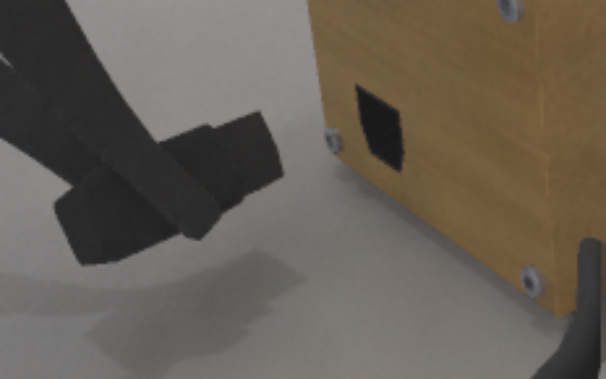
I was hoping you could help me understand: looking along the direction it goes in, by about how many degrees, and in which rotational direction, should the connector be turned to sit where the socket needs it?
34° clockwise
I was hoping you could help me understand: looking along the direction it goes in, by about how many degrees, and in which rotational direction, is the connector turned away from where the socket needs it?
34° counterclockwise
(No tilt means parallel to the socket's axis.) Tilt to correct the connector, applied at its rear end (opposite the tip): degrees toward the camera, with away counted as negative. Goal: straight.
-7°
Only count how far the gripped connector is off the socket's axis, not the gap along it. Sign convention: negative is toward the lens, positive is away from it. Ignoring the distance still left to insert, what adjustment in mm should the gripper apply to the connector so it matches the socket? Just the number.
2.2
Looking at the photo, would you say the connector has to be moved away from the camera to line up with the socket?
Yes
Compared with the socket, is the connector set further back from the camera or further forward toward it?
Further forward
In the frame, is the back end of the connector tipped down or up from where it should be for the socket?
down
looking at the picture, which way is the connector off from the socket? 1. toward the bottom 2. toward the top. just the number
2
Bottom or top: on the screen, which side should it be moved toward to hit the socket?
bottom
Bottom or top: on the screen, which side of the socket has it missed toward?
top
